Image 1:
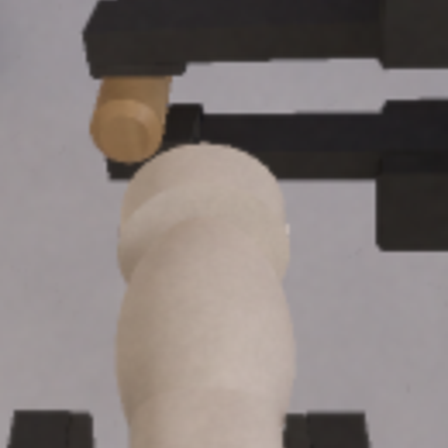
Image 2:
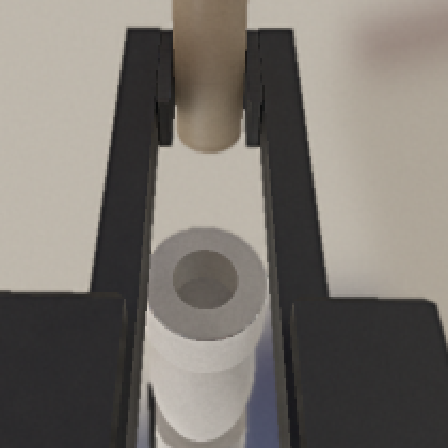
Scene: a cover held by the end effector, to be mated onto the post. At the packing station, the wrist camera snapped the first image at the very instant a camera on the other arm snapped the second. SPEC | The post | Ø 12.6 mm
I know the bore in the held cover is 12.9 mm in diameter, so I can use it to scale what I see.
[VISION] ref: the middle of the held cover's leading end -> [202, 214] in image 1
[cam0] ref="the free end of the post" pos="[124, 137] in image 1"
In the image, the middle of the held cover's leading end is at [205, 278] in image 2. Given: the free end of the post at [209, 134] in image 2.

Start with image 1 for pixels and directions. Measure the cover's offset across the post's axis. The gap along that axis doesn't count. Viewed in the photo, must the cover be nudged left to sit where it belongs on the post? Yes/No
Yes
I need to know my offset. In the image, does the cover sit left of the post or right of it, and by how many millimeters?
Right of it, 14 mm
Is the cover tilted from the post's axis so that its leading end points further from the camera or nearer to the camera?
further
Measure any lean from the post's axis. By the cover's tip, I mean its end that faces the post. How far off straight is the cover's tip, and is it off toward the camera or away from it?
2°, away from the camera
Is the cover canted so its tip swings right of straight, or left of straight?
Left
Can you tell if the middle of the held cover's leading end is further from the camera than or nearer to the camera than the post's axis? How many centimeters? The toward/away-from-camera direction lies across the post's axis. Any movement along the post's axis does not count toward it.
nearer, 0.4 cm
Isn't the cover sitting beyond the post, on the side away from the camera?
No
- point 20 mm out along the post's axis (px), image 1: [110, 206]
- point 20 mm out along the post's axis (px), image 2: [208, 199]
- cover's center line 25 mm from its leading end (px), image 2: [202, 350]
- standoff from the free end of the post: 2.4 cm
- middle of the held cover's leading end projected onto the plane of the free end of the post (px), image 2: [205, 200]
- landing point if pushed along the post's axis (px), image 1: [211, 128]
